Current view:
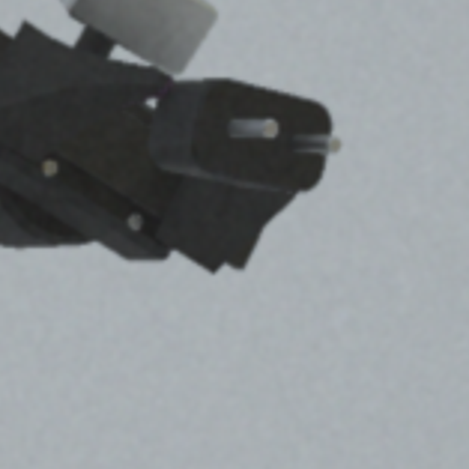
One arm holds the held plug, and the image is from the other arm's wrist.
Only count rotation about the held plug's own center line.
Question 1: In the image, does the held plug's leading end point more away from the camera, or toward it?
toward

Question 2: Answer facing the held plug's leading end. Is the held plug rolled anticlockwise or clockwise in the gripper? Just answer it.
anticlockwise

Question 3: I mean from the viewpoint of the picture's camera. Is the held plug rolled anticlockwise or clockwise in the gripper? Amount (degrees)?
19° anticlockwise
